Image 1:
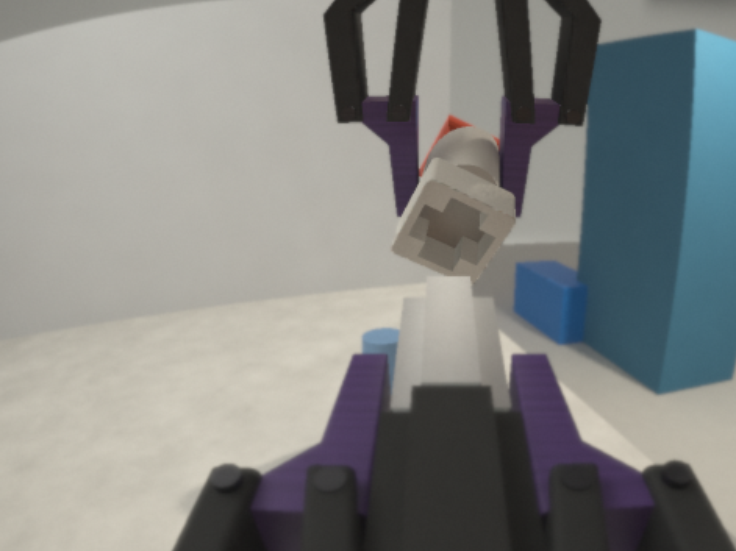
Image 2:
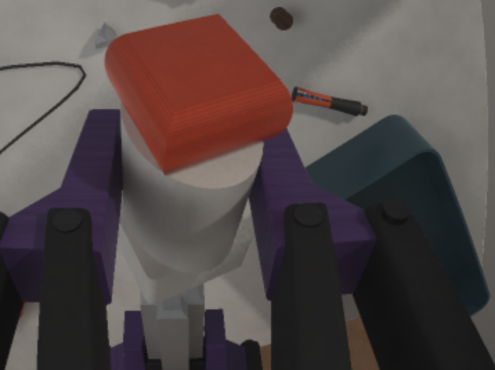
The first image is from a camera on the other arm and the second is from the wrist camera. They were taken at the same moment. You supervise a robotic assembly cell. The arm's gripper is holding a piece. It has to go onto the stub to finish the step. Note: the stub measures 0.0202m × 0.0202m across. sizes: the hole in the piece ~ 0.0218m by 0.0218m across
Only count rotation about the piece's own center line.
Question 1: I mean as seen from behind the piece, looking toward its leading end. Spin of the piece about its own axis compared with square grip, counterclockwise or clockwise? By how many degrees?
counterclockwise, 26 degrees
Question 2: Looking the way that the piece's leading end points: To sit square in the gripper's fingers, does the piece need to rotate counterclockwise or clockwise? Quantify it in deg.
clockwise, 26 degrees
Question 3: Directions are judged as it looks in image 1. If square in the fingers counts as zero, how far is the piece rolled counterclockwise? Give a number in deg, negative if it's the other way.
-26
